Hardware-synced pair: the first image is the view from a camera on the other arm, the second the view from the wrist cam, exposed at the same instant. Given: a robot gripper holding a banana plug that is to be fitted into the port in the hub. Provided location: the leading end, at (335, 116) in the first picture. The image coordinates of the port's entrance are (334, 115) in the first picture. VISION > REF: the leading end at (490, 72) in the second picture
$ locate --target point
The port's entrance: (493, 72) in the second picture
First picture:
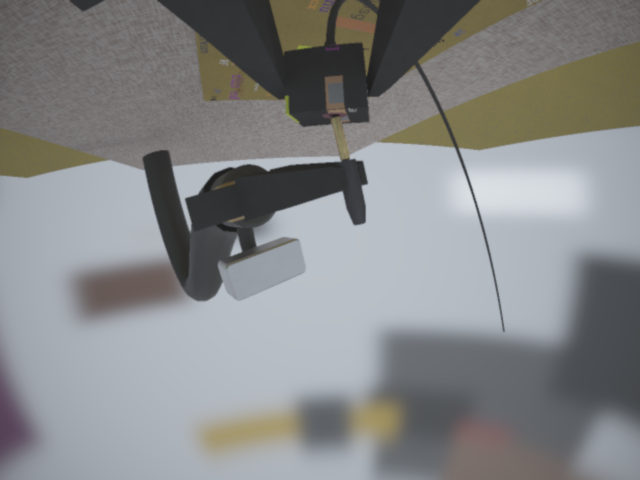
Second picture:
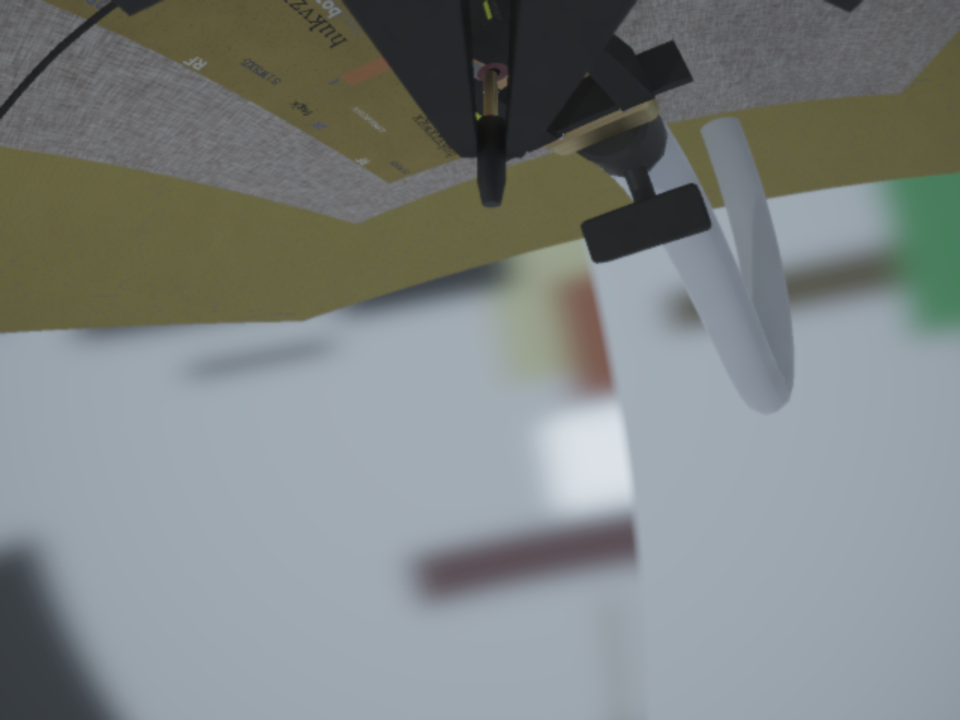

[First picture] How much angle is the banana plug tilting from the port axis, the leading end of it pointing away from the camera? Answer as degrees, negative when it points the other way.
-3
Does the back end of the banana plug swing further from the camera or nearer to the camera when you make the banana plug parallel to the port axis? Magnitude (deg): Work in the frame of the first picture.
Nearer, 3°
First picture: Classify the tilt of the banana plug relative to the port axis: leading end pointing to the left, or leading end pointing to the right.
Left
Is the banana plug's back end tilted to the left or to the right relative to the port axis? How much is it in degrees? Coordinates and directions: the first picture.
Right, 10°
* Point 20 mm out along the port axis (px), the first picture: (337, 165)
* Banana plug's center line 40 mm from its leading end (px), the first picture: (357, 214)
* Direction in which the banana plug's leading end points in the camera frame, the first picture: [-0.23, -0.95, -0.22]
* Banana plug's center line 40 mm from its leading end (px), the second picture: (491, 191)
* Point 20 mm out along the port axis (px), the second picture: (506, 124)
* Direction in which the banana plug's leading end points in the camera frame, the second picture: [0.00, -1.00, -0.03]
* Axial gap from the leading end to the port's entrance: 0 mm
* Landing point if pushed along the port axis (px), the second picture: (490, 71)
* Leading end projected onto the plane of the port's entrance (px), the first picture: (335, 115)
